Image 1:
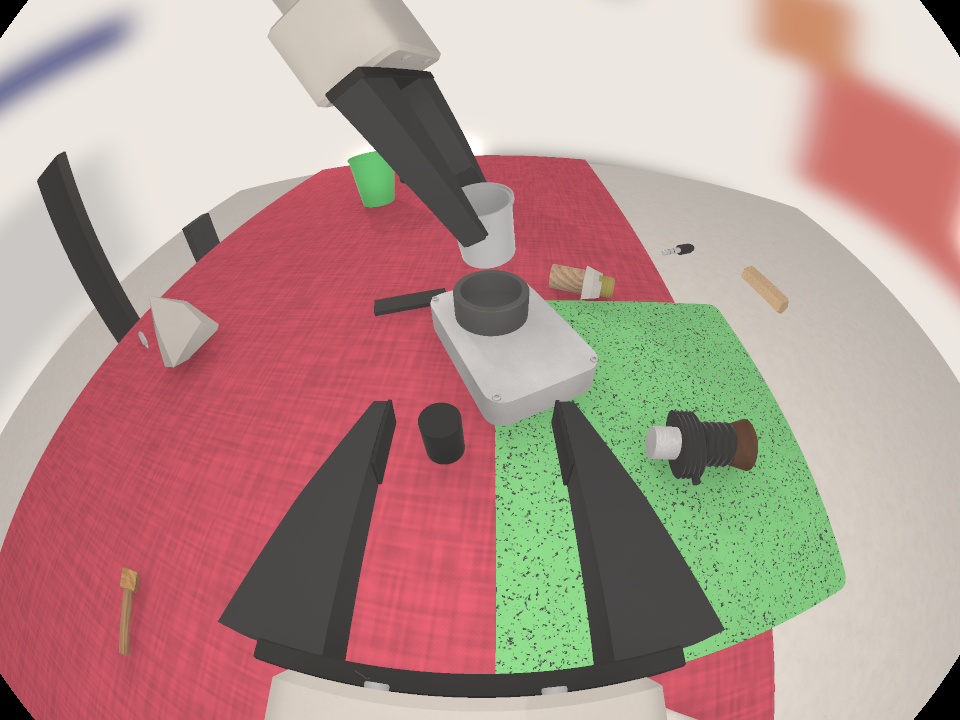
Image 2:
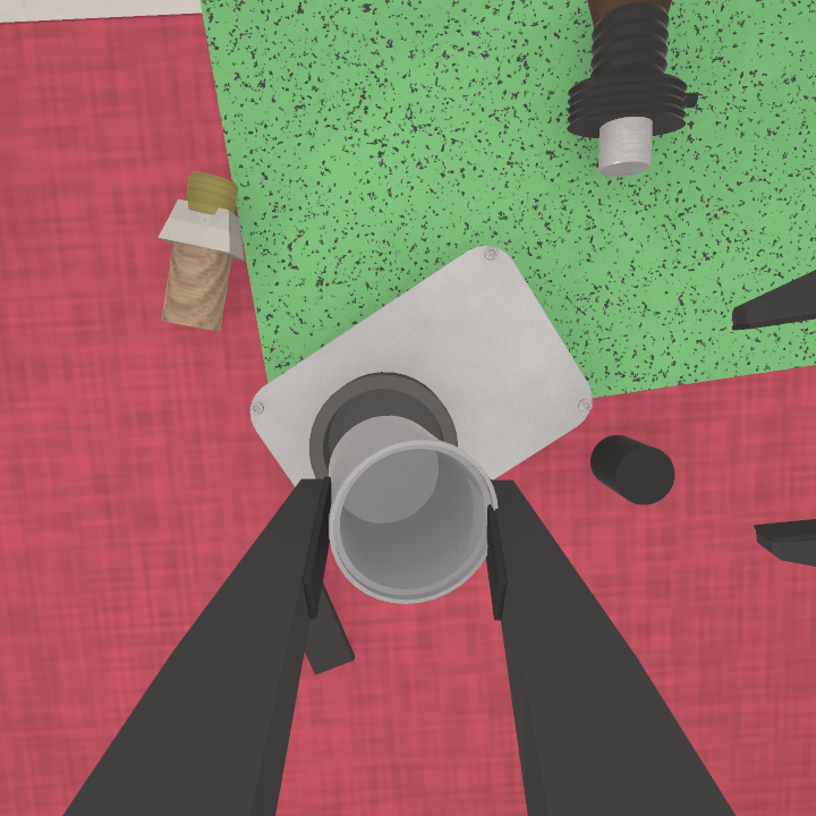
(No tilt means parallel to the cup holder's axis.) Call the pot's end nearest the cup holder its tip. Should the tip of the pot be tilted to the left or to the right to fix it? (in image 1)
The tip should be tilted to the left.

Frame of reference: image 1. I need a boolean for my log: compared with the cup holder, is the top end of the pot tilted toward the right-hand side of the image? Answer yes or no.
no

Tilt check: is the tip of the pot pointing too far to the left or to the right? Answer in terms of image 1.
right

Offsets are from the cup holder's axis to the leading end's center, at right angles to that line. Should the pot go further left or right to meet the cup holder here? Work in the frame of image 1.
right

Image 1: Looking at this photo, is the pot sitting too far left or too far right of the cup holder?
It's sitting too far left.

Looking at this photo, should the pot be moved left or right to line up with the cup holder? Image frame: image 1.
It should be moved right.

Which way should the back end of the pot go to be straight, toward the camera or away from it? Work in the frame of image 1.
Away from the camera, by 11.0°.

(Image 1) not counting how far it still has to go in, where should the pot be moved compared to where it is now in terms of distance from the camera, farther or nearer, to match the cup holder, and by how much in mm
farther, 1.4 mm

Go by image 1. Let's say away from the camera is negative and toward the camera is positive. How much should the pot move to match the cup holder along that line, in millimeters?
-1.4 mm

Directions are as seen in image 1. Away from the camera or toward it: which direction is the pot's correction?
Away from the camera.
